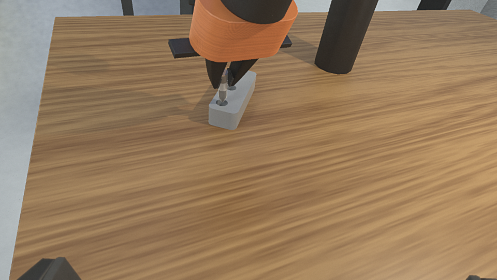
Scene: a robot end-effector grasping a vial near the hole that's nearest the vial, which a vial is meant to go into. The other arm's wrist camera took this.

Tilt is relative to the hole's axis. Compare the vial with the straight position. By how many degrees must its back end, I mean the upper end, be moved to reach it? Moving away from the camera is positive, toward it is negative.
+17°
